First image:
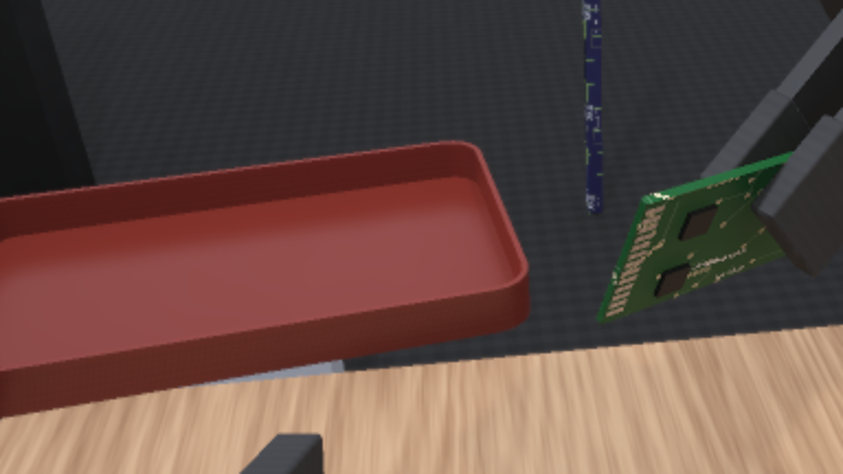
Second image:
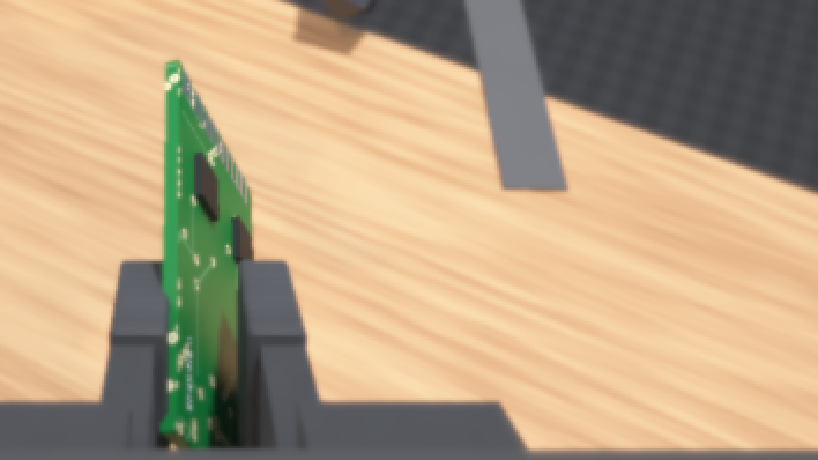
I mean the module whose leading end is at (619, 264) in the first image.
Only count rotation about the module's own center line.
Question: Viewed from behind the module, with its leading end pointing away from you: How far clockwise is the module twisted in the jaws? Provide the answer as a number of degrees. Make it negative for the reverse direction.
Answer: -19
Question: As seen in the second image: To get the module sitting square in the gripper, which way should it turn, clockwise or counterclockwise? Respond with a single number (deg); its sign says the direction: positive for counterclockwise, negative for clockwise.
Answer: -19
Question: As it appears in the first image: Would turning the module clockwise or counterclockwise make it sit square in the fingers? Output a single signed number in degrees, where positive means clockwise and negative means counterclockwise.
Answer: -19
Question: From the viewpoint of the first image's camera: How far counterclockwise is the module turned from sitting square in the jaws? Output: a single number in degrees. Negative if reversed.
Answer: -19
